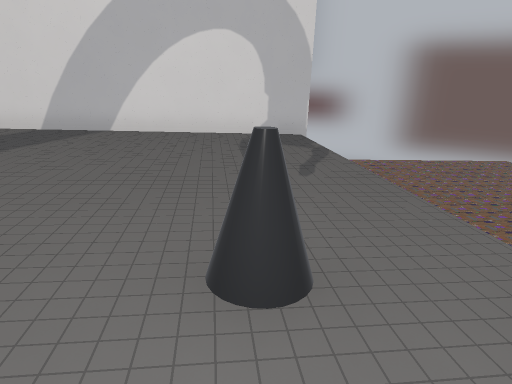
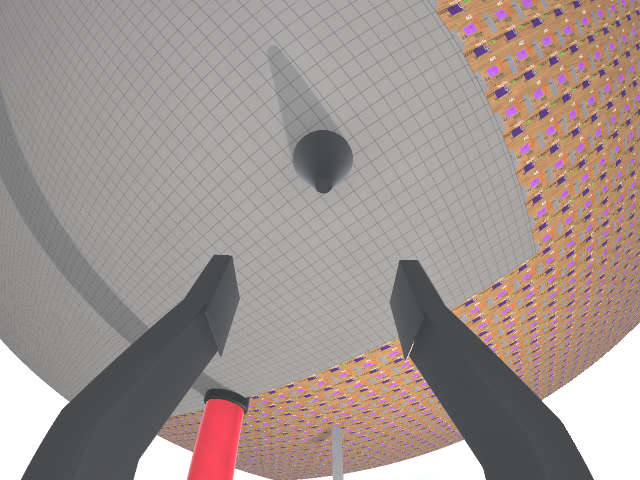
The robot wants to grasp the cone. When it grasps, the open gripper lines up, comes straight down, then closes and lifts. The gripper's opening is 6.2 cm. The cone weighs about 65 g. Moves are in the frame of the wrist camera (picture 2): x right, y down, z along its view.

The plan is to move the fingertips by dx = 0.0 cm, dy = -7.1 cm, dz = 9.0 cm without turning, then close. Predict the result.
It's held firmly, and lifts cleanly.

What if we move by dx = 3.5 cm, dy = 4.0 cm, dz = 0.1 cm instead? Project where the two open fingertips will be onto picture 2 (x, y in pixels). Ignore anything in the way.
[326, 372] and [460, 364]

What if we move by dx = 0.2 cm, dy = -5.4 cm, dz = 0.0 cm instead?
[244, 144] and [397, 149]
